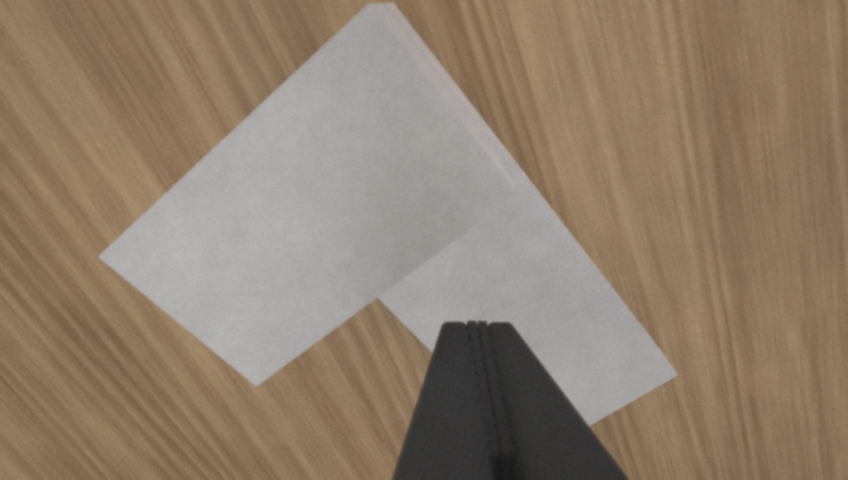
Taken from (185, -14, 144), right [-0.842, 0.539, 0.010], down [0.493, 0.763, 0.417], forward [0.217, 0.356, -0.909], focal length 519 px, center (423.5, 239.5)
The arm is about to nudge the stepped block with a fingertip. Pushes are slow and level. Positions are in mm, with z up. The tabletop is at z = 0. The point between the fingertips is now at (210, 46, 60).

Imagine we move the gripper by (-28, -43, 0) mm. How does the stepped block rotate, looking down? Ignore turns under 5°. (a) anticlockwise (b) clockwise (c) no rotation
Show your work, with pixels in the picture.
The push goes from (474, 356) to (489, 92).
In the picture, it goes mostly up.
The center of mass is at (413, 221). Projected to the push's height, it's at (412, 292).
The push's line passes right of the center of mass.
Pushing up, right of the center of mass, turns it counterclockwise.
Answer: a
